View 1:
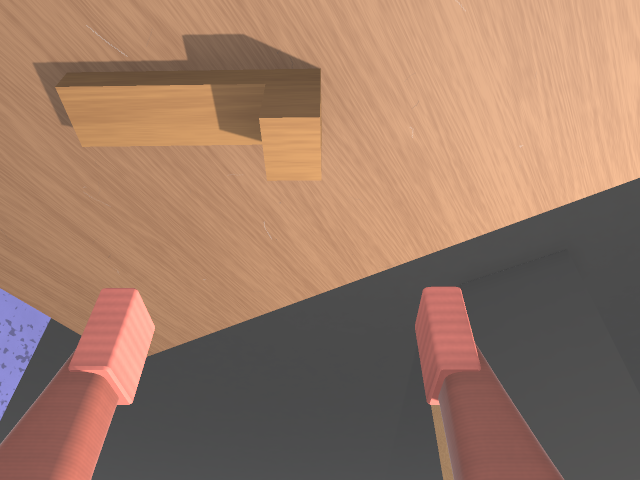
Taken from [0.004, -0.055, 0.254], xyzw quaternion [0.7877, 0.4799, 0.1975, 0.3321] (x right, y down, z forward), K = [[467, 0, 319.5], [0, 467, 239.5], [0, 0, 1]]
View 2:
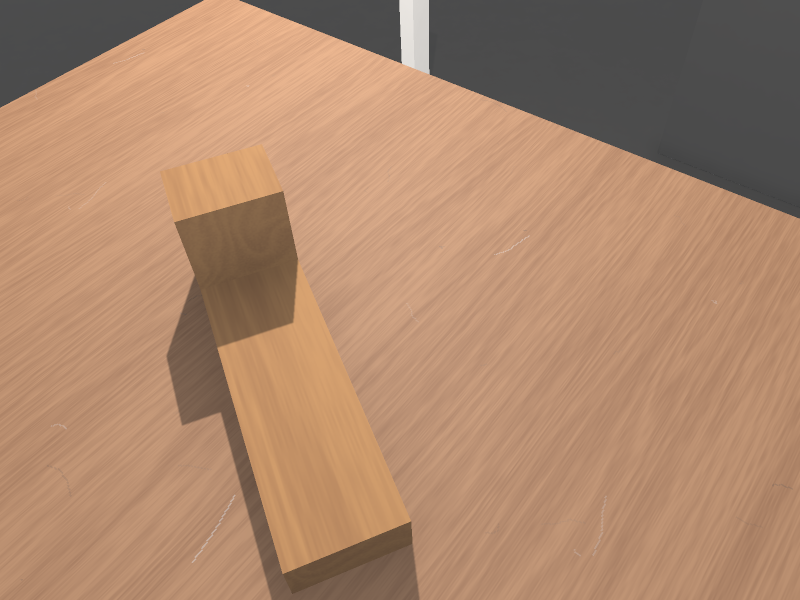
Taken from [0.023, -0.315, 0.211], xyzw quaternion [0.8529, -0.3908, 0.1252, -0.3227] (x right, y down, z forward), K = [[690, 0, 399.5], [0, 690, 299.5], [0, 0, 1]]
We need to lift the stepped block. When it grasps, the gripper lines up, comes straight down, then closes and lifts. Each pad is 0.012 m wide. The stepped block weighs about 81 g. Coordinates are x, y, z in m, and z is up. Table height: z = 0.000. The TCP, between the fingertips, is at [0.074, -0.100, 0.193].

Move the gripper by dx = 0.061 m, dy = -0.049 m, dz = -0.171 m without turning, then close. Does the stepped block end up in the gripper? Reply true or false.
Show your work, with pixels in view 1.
Open fingertips: [232, 150] and [331, 149]
Their height above the table: 0.022 m
Way in: clear.
The fingers overlap it by 0.030 m from their tips.
Width at the pads: 0.029 m
Once gripped, the pads press on it head-on.
Weight: about 81 g
Center of mass: [224, 115], 0.044 m horizontally from the middle of where it's gripped
The pads can hold that.
Answer: true

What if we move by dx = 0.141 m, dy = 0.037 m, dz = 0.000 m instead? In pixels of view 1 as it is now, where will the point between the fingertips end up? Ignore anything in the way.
[554, 478]

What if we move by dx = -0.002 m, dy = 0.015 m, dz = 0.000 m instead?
[339, 284]
